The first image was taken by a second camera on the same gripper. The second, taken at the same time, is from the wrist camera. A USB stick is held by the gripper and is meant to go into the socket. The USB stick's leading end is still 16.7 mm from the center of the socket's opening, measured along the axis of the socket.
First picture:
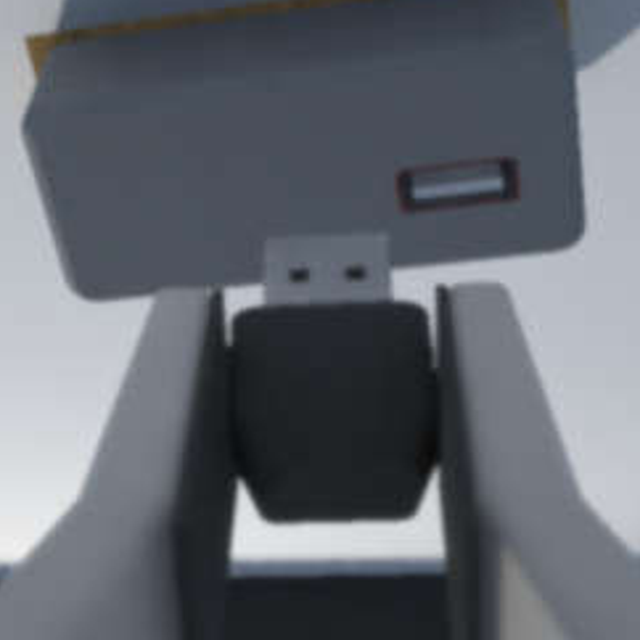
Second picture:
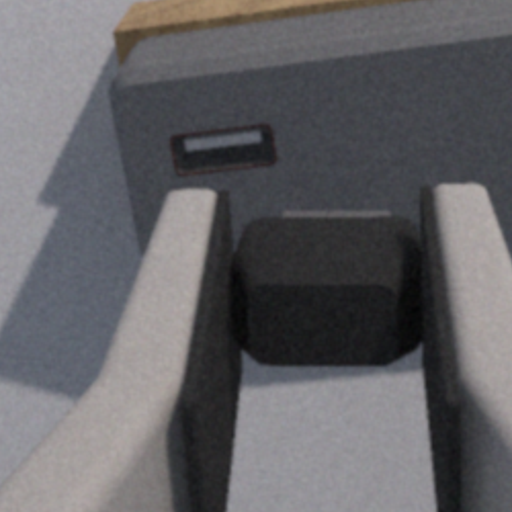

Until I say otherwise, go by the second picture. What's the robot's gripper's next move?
Tilt the USB stick's rear end 3 degrees right and 7 degrees away from the camera, pivoting on its tip. Twist it 6 degrees counterclockwise, as seen from its rear end. Move the USB stick 14.5 mm left and 0.8 mm toward the camera. Then slide it straight in.
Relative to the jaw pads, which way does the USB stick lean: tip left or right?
right
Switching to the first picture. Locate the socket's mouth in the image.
(457, 185)
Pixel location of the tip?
(326, 251)
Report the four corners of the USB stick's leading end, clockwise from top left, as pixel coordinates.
(263, 236), (387, 231), (388, 265), (267, 270)
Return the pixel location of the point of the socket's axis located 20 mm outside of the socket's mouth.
(474, 296)
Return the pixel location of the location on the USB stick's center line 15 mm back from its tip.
(331, 364)
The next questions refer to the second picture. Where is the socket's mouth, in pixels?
(223, 150)
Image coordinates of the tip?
(336, 229)
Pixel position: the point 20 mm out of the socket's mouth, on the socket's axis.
(205, 214)
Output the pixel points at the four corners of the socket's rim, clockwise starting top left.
(171, 137), (269, 125), (275, 162), (178, 174)
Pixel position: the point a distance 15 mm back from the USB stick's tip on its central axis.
(329, 273)
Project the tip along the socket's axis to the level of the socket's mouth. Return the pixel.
(337, 174)
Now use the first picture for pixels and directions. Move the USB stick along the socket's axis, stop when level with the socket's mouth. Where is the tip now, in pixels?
(326, 162)
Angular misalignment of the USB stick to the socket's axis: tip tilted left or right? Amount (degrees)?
1 degree left
